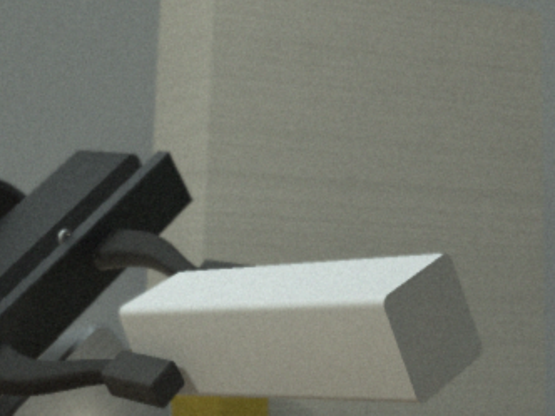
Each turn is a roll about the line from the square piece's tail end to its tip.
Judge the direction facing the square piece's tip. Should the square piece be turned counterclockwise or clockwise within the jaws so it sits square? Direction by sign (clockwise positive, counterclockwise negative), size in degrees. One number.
-14.8

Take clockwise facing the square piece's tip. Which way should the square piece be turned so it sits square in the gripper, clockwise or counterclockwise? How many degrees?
counterclockwise, 14.8°

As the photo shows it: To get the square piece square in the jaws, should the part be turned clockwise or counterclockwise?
counterclockwise
